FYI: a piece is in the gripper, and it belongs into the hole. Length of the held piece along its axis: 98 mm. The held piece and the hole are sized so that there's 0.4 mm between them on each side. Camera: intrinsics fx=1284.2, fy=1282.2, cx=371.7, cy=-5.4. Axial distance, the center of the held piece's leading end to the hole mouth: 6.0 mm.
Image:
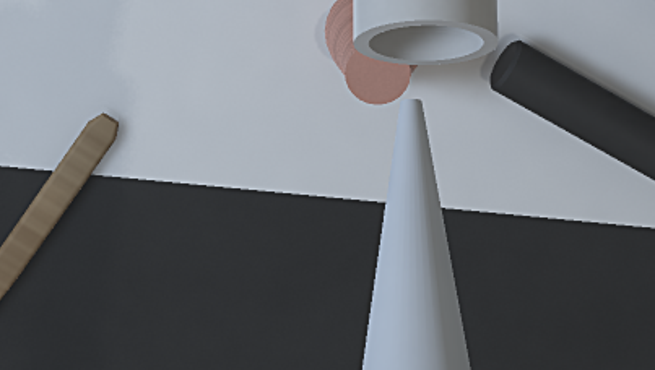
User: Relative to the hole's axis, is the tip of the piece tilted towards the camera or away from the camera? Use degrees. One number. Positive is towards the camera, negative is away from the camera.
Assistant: 0.0
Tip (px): (411, 101)
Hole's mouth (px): (425, 43)
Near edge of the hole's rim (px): (425, 25)
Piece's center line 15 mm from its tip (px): (413, 249)
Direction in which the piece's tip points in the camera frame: [-0.01, -0.94, 0.35]
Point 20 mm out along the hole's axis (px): (428, 237)
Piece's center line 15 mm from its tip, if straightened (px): (412, 249)
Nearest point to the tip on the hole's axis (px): (426, 100)
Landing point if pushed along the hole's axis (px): (410, 45)
